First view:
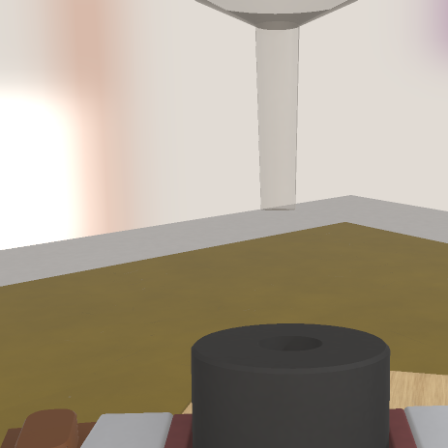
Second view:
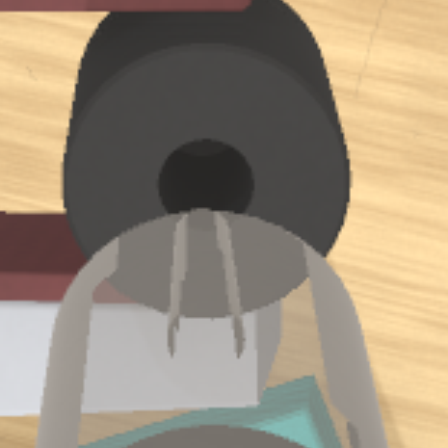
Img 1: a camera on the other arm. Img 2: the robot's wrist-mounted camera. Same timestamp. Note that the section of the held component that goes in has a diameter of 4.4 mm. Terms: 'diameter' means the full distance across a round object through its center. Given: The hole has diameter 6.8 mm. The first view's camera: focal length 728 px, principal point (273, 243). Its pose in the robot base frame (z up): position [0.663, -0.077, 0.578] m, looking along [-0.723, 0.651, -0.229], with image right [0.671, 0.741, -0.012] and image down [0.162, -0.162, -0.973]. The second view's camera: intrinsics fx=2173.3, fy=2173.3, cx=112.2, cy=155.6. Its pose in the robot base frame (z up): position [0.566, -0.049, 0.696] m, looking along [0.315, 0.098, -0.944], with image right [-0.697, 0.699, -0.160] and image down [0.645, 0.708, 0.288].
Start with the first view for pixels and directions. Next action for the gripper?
Move the held component 1 mm right. Then guide it straight in.
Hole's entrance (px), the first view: (290, 343)
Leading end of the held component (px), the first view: (278, 209)
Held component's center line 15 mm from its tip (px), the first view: (277, 59)
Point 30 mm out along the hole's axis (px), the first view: (289, 48)
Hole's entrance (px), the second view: (205, 185)
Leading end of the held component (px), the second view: (202, 233)
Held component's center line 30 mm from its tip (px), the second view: (209, 424)
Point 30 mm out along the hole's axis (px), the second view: (213, 344)
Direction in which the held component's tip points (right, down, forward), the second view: [0.03, -0.29, 0.96]
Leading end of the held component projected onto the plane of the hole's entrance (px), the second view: (199, 169)
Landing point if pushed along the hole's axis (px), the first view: (278, 344)
